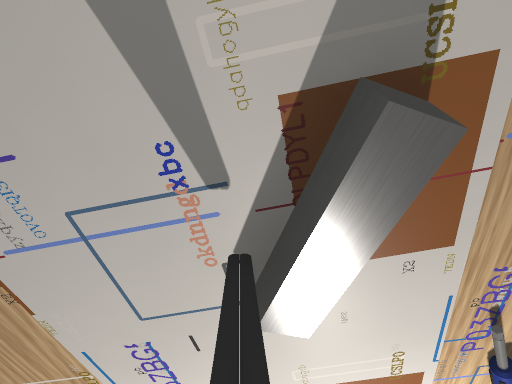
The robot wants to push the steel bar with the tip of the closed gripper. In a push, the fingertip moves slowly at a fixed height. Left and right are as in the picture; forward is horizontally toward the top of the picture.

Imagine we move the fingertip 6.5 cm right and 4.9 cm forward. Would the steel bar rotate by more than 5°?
Yes.
